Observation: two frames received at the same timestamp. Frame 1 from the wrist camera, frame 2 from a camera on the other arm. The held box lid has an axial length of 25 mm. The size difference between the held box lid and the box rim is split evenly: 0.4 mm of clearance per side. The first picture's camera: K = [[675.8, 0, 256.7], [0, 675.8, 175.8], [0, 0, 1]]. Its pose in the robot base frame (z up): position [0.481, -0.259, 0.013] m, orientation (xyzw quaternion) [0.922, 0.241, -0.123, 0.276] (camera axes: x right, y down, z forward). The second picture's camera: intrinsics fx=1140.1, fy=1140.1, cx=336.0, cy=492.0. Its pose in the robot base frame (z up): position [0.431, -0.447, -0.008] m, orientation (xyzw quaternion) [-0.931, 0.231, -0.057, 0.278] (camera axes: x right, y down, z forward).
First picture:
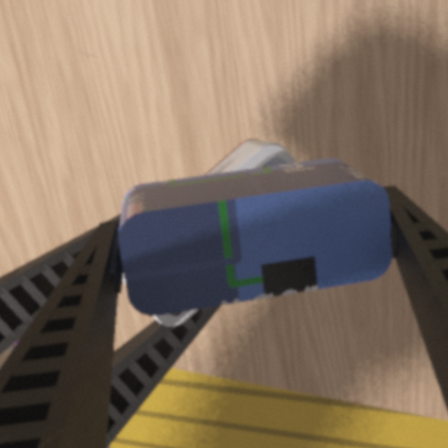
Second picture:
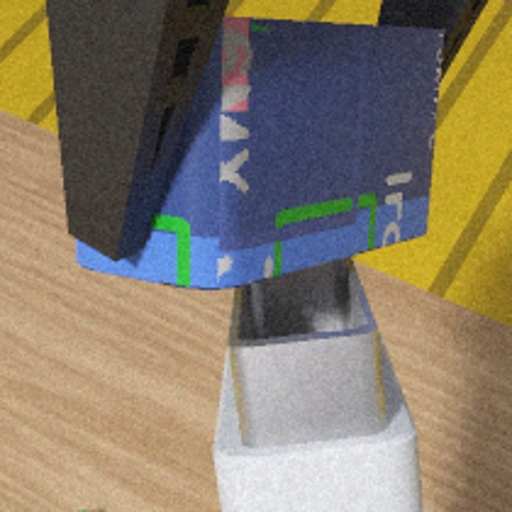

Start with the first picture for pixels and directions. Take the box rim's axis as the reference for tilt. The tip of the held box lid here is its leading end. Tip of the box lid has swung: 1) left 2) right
1
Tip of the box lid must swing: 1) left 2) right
2
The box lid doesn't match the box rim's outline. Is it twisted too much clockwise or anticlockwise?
clockwise
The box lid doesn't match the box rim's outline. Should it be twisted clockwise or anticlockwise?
anticlockwise
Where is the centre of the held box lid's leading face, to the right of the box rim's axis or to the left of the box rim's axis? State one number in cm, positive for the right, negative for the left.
0.42
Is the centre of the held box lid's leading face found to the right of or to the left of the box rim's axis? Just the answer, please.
right
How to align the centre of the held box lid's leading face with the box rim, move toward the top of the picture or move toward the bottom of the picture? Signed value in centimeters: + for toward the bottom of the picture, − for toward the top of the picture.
0.69
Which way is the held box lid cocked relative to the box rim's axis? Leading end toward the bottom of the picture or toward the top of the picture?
up
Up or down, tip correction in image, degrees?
Down 7.5°
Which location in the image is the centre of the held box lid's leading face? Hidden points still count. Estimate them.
[241, 214]
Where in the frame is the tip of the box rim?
[222, 241]
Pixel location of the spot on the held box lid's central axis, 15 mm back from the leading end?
[252, 232]
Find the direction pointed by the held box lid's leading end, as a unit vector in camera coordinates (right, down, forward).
[-0.16, -0.20, 0.97]
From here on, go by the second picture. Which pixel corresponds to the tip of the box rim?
[297, 291]
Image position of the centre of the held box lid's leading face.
[270, 246]
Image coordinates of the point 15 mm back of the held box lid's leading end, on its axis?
[275, 116]
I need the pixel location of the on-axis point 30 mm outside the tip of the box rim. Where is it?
[265, 13]
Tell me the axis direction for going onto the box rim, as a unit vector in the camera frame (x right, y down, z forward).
[0.10, 0.92, 0.37]
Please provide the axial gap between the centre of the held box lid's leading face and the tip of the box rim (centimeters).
0.42 cm
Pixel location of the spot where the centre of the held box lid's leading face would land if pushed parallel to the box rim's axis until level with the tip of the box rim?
[275, 281]
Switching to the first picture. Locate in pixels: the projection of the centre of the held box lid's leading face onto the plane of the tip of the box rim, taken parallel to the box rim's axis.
[240, 212]
